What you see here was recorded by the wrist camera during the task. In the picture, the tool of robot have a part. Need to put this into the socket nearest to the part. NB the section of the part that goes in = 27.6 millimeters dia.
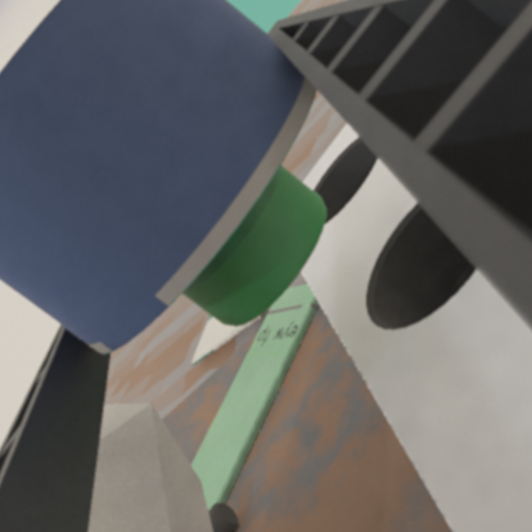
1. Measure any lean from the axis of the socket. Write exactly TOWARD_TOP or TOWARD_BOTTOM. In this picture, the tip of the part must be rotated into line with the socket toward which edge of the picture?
TOWARD_TOP

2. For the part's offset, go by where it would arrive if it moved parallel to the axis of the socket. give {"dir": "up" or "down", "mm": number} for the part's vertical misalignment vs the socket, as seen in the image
{"dir": "down", "mm": 17.6}

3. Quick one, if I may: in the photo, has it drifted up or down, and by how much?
Down, 17.6 mm

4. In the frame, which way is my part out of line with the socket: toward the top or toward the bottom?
bottom

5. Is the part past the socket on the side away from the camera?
Yes

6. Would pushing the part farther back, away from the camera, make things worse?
Yes
